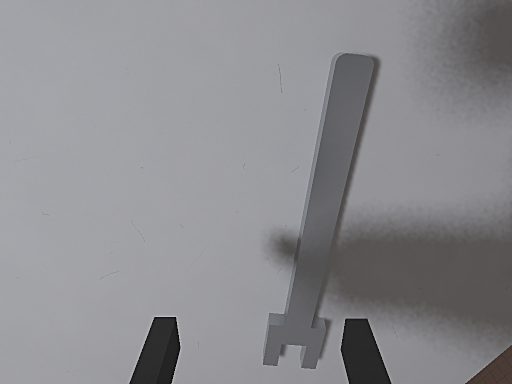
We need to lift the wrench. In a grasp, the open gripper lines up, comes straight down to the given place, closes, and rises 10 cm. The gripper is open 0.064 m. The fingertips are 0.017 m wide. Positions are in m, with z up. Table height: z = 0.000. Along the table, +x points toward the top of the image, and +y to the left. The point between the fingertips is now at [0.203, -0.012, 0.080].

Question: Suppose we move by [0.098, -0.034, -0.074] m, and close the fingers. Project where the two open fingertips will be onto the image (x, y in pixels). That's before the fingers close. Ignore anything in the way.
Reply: [266, 51] and [404, 50]

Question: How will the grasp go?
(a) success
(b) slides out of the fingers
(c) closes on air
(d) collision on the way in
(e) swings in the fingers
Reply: e

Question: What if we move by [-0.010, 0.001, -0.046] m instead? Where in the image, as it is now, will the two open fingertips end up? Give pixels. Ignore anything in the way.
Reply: [197, 274] and [318, 275]

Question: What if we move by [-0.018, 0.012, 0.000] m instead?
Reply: [155, 362] and [309, 364]

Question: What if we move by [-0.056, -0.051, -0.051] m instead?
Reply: [290, 330] and [397, 331]

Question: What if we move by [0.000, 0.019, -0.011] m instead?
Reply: [139, 309] and [290, 310]
